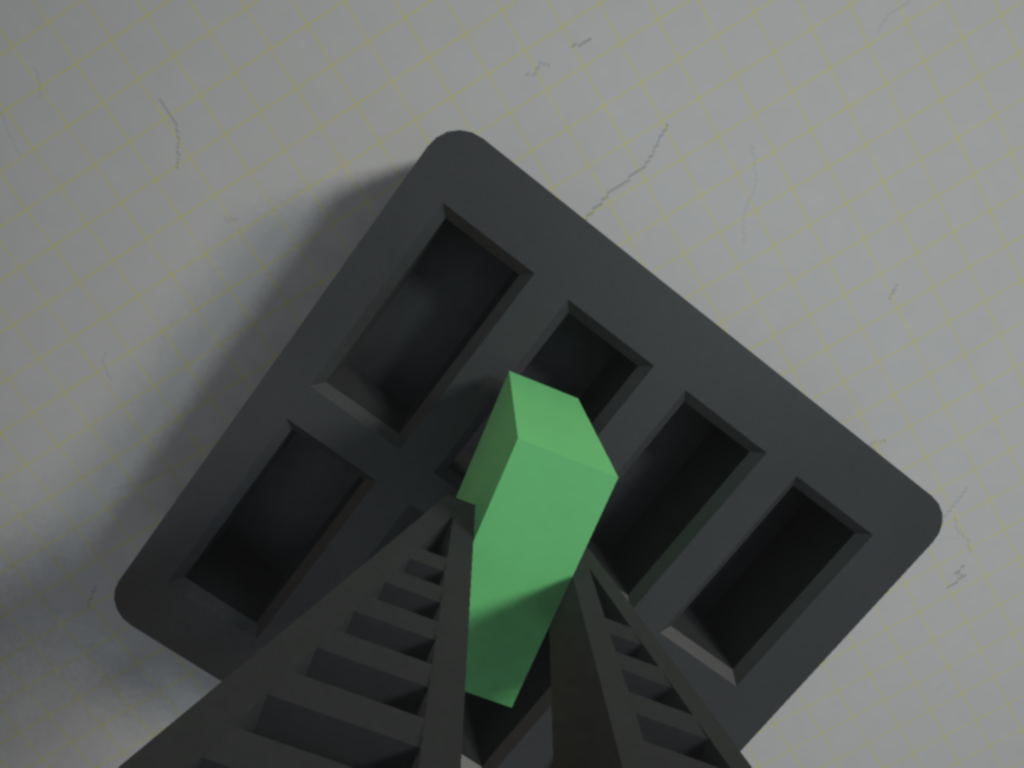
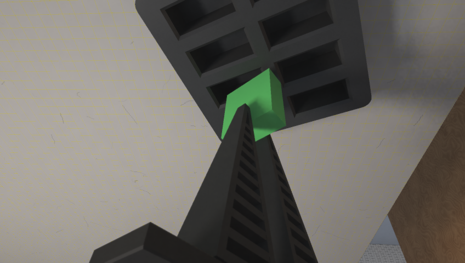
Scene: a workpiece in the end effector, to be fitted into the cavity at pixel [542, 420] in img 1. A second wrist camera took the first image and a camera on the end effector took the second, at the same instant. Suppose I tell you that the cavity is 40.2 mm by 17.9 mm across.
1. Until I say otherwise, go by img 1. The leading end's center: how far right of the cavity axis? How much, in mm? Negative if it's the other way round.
-8.5
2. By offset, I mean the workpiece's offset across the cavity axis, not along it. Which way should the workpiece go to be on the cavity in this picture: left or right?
right
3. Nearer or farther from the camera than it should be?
farther
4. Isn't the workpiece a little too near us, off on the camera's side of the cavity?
No
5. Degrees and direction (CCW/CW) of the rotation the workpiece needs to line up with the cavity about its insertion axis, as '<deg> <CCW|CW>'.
15 CW
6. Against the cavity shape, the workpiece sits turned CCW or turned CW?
CCW
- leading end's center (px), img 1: (507, 469)
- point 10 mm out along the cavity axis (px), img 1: (546, 433)
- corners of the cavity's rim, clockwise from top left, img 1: (569, 313), (640, 367), (517, 520), (447, 471)
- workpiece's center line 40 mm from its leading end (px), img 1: (513, 559)
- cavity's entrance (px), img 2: (238, 89)
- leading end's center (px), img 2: (253, 89)
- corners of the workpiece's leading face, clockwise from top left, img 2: (227, 95), (269, 68), (280, 82), (239, 107)
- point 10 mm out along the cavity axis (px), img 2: (238, 97)
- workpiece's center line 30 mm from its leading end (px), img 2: (252, 115)
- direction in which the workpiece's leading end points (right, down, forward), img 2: [0.07, -0.66, 0.75]
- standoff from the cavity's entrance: 5.3 mm
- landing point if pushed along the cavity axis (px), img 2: (253, 85)
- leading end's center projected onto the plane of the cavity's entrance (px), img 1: (506, 461)
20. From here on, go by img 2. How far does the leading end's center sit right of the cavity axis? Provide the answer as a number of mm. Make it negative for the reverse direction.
10.4
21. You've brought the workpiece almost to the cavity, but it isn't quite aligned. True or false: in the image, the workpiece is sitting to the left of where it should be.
False
